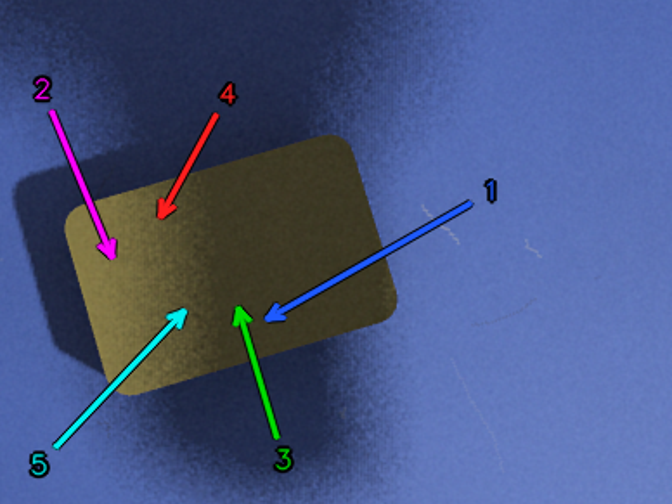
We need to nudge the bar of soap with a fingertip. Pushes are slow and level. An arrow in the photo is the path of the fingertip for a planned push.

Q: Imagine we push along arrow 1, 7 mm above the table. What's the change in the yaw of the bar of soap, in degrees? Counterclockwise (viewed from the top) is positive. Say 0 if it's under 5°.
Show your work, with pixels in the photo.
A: The push goes from (469, 203) to (268, 318).
In the photo, it goes mostly left.
The center of mass is at (226, 263).
The push's line passes below the center of mass.
Pushing left, below the center of mass, turns it clockwise.
Answer: -24
